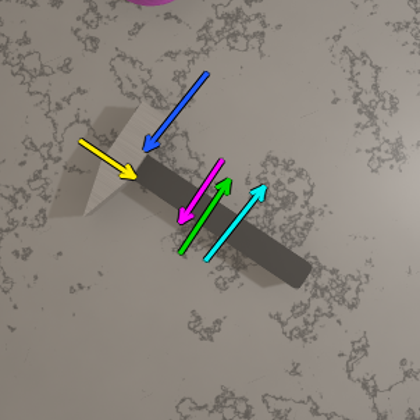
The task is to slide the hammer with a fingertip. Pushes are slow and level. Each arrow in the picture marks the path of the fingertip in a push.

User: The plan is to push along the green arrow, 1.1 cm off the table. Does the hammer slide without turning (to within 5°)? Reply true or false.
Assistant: false
